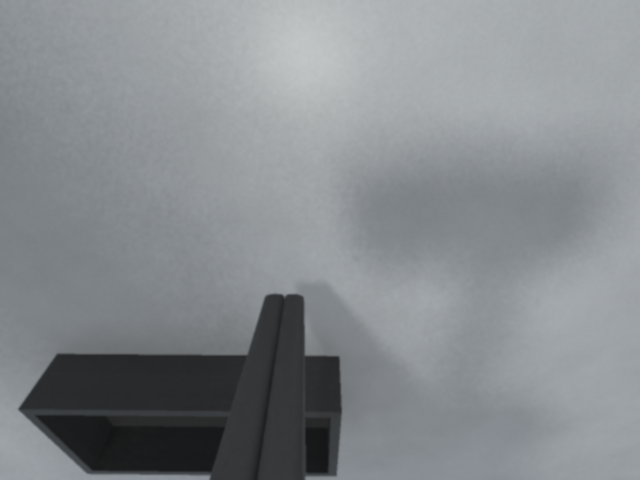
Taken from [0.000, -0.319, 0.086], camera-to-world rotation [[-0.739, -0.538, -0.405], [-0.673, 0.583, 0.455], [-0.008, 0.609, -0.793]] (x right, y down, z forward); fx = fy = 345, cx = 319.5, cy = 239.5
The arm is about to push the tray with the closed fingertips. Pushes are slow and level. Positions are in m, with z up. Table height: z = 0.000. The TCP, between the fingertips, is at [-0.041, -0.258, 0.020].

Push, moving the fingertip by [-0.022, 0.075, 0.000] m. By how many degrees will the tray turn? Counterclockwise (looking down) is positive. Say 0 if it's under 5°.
0

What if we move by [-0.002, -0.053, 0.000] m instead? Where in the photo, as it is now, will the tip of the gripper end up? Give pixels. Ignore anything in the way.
[447, 181]
